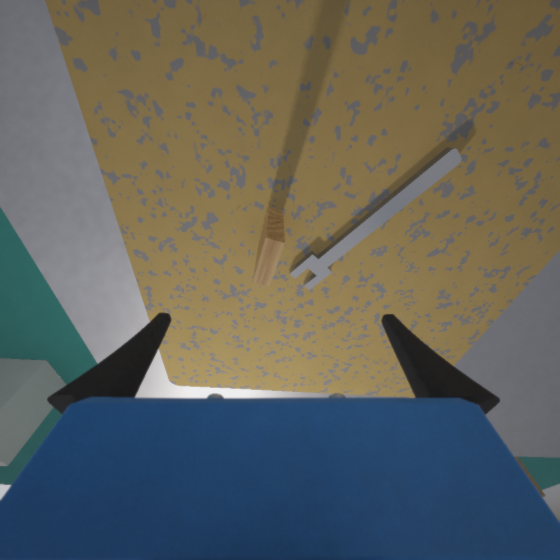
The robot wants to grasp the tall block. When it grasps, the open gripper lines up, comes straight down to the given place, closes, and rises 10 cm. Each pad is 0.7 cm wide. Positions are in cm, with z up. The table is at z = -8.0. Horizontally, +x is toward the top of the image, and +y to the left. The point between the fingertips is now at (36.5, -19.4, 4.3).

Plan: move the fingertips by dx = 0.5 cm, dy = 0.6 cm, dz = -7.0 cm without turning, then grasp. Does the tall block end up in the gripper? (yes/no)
yes
